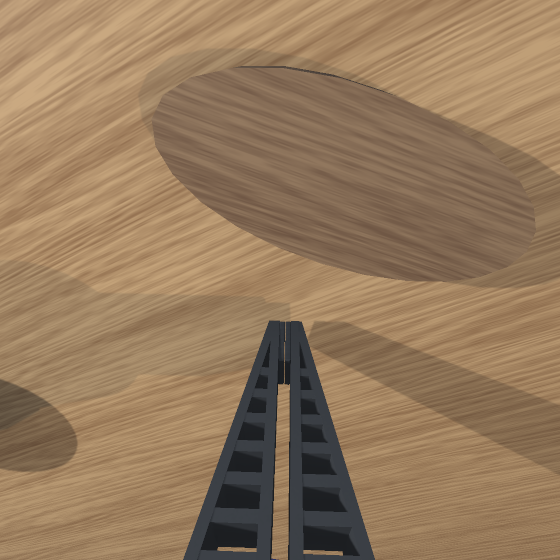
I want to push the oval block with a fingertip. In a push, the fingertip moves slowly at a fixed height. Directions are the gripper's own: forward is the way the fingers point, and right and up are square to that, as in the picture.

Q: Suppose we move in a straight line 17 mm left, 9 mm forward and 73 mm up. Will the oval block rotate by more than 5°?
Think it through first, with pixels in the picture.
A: The push goes from (285, 333) to (234, 149).
In the picture, it goes mostly up.
The center of mass is at (350, 180).
The push's line passes left of the center of mass.
Pushing up, left of the center of mass, turns it clockwise.
Answer: Yes.
